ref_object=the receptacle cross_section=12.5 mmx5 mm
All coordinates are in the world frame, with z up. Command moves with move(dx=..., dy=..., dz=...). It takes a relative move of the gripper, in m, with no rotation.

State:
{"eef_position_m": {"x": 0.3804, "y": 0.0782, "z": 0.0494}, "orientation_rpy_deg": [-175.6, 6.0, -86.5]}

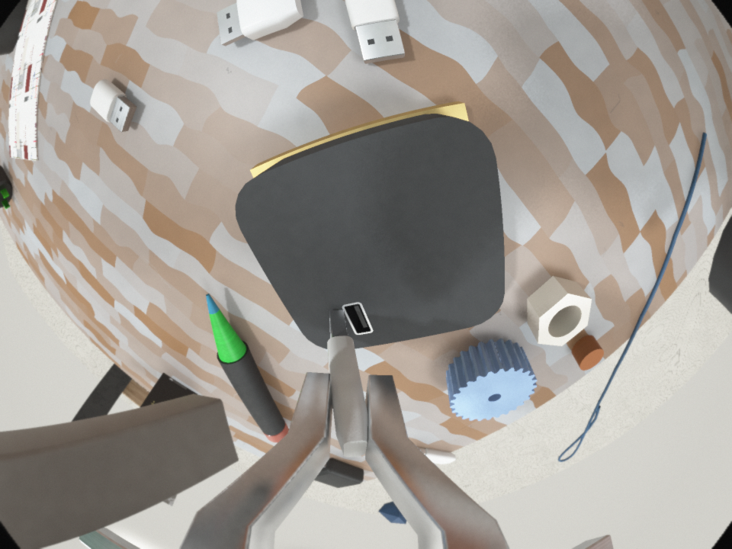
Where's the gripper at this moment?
{"x": 0.3804, "y": 0.0782, "z": 0.0494}
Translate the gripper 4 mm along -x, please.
move(dx=-0.0040, dy=0.0000, dz=0.0000)
